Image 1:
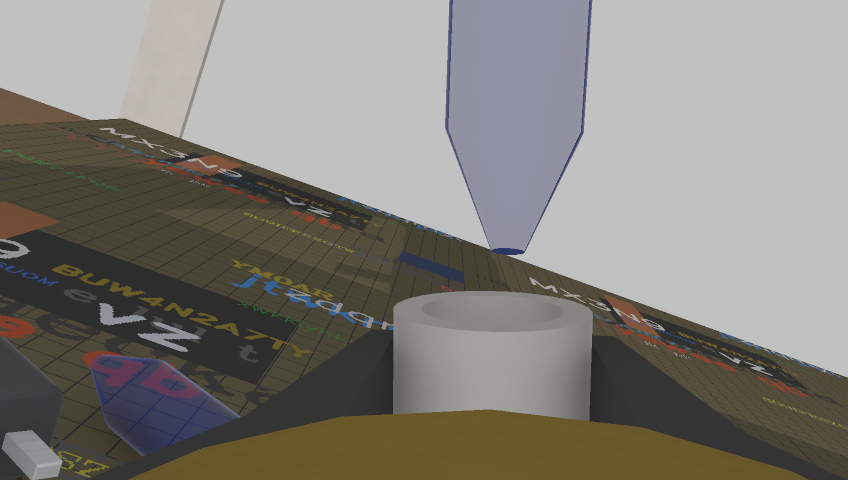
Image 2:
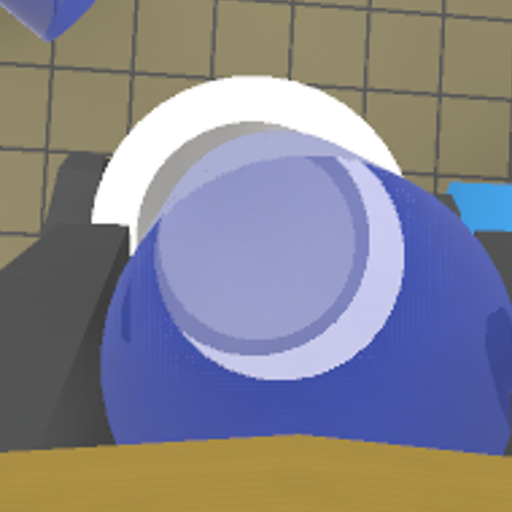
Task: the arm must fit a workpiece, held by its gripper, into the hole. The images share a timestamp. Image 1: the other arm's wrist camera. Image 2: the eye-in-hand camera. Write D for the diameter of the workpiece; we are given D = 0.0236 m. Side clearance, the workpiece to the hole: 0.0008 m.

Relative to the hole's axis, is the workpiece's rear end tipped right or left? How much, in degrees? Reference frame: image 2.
Right, 1.0°
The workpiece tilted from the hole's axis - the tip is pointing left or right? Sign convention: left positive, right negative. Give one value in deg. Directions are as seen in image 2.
+1.0
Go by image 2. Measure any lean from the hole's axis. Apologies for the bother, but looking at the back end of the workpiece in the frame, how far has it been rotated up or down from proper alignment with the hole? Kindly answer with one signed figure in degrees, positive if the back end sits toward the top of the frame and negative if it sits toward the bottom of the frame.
-4.0°
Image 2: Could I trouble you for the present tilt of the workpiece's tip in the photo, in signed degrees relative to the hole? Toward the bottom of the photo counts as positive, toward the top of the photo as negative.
-4.0°
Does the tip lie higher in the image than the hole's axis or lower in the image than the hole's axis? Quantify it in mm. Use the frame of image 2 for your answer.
Lower, 0.4 mm
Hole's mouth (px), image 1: x=492, y=309
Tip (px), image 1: x=507, y=251
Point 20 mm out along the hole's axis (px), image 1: x=494, y=196
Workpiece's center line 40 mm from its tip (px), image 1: x=519, y=16
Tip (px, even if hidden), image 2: x=275, y=241
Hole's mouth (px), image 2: x=252, y=238
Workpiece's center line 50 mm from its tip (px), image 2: x=286, y=278
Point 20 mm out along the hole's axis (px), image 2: x=250, y=236
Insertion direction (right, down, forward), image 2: [0.06, 0.12, 0.99]
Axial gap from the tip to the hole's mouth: 10.4 mm
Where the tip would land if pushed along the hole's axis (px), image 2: x=275, y=241
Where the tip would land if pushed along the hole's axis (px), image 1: x=506, y=309
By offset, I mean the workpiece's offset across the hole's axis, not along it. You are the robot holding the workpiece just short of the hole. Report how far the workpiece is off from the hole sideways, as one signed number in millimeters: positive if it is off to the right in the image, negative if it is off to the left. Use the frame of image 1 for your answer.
+2.5 mm
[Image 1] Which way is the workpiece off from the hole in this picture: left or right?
right
